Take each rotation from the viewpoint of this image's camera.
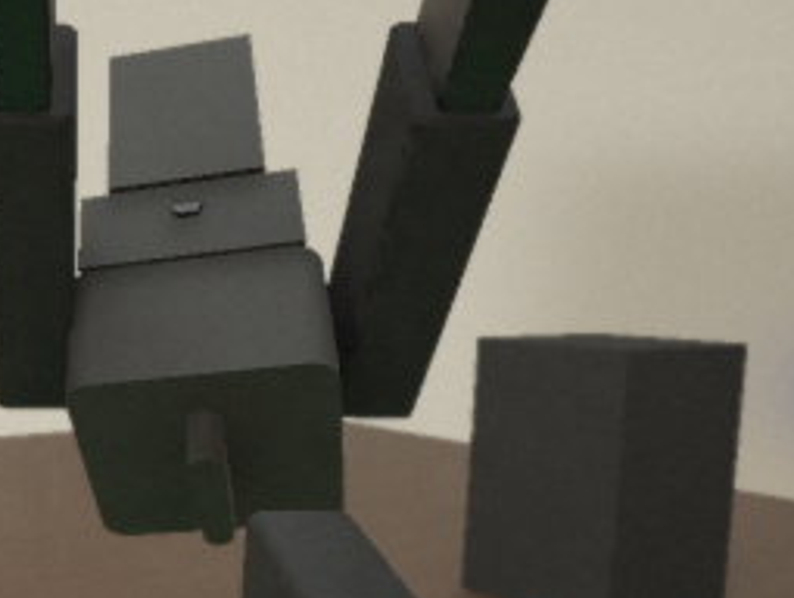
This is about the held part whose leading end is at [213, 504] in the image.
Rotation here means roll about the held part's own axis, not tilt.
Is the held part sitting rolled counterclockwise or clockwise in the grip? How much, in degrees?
counterclockwise, 11°

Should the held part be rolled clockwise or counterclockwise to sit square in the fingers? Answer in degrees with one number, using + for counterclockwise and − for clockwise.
-11
